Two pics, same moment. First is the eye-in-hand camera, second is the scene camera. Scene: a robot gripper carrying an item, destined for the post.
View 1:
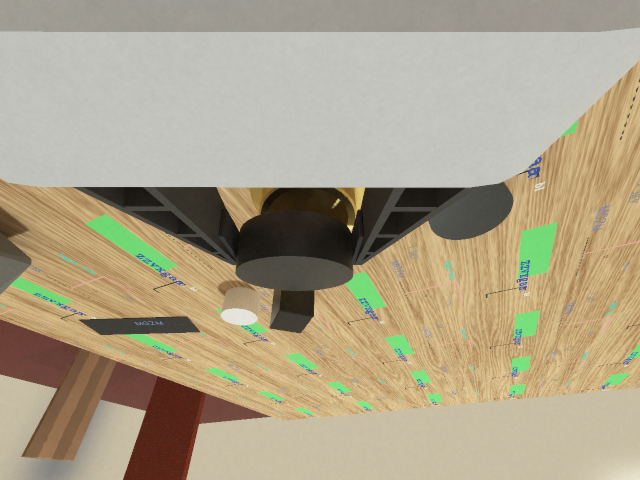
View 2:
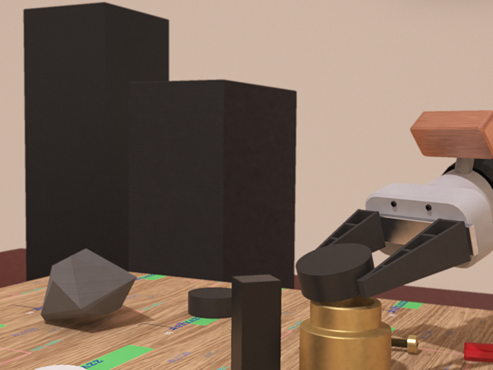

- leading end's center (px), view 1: (296, 237)
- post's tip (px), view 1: (308, 219)
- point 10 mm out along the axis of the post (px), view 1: (307, 234)
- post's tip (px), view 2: (345, 300)
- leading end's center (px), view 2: (338, 284)
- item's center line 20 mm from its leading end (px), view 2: (333, 259)
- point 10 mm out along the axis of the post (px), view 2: (345, 286)
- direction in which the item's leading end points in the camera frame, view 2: [0.23, 0.94, 0.26]
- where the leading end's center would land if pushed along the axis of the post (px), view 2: (338, 299)
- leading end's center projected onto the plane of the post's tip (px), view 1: (297, 221)
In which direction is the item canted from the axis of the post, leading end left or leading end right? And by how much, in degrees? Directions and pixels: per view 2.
right, 12 degrees
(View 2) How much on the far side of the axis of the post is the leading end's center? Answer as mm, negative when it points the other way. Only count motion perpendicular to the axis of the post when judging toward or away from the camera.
2.8
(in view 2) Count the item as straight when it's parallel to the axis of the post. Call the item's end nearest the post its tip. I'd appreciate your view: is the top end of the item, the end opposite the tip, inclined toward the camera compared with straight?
Yes
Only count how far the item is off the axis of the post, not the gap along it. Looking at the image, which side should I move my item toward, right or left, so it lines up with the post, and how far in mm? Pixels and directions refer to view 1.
Right, 5.5 mm
